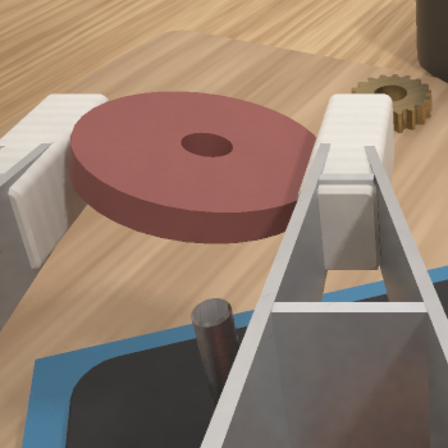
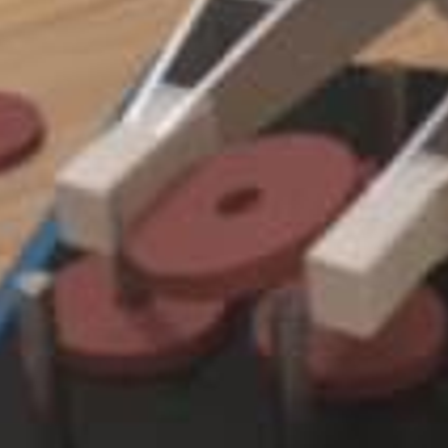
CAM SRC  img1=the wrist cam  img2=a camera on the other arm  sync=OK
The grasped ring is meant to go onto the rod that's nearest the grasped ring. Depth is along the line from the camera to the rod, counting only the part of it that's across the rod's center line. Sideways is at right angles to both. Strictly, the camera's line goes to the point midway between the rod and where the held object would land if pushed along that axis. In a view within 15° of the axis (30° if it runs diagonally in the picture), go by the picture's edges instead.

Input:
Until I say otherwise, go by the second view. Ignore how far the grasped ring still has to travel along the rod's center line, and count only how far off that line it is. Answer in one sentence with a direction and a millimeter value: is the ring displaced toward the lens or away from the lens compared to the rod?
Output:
It is displaced 7 mm toward the lens.
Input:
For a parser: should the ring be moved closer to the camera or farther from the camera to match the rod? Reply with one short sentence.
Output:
It should be moved farther from the camera.
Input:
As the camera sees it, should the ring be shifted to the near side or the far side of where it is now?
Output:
the far side
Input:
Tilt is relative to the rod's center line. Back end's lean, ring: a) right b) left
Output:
b
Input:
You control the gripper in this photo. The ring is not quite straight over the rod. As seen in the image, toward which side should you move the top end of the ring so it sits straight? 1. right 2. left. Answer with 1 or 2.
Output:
1
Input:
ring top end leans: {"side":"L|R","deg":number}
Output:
{"side":"L","deg":17}
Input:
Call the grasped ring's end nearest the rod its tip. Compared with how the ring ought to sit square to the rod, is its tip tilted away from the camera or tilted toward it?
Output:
Toward it
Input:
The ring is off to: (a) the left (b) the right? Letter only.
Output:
a
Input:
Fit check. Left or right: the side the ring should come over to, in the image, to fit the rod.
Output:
Right
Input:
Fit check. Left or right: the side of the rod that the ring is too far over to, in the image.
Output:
Left
